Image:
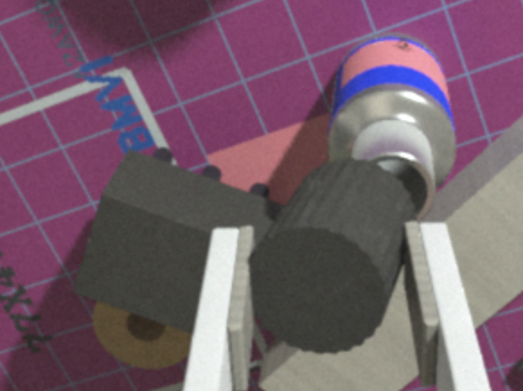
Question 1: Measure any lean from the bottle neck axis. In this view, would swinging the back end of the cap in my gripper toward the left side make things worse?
Yes
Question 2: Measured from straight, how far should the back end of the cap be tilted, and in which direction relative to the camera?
2°, away from the camera
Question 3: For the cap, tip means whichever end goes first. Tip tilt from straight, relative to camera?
2° away from the camera.
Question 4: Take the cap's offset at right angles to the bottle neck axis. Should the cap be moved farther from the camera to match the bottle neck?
Yes
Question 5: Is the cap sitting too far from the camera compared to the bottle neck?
No
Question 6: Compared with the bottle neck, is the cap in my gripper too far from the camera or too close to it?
It's too close to the camera.
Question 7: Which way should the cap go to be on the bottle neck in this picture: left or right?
right
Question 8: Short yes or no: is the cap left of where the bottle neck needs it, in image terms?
Yes
